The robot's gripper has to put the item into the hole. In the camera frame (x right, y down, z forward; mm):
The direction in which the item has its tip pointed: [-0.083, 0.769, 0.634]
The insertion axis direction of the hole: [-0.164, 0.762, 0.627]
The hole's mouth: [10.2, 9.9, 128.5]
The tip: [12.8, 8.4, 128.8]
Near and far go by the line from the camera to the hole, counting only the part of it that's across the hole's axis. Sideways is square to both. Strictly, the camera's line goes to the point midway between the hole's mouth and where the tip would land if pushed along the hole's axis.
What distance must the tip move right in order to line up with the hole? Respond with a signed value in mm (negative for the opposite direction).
-2.0
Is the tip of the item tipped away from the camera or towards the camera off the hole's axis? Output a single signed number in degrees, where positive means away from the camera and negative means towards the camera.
1
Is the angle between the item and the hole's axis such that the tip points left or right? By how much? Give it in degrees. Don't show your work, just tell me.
5 deg right
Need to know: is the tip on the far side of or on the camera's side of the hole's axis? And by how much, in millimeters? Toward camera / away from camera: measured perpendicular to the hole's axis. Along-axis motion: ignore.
1.7 mm to the far side
